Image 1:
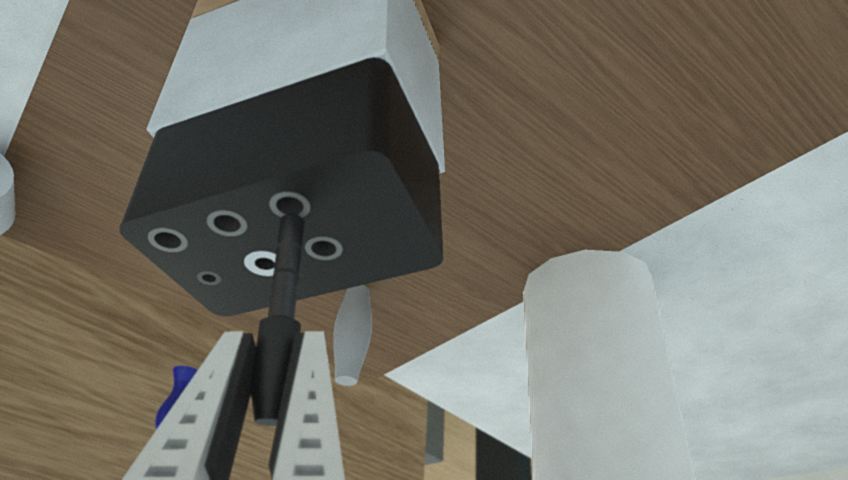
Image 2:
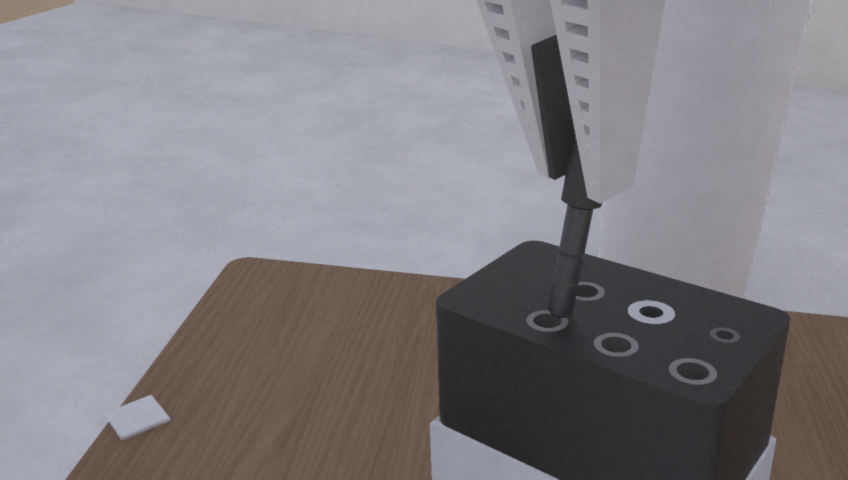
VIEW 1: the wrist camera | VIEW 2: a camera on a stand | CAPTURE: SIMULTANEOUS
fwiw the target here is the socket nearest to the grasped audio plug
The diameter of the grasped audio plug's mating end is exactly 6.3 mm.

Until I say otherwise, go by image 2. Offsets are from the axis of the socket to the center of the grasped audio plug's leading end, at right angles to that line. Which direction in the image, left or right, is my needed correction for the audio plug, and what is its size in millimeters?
Left, 3.0 mm
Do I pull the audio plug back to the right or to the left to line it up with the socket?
left
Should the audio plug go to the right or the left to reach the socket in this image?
The left
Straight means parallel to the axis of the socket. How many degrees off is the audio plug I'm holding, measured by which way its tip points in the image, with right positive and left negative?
-8°
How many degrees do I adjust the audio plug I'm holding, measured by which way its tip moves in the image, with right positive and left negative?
8°
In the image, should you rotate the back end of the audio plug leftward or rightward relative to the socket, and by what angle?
Leftward, 8°
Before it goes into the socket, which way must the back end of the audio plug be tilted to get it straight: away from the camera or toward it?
The back end must be tilted 6° toward the camera.
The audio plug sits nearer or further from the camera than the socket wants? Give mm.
Further, 2.7 mm.
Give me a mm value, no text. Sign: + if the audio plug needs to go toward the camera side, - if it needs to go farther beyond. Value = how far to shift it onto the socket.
2.7
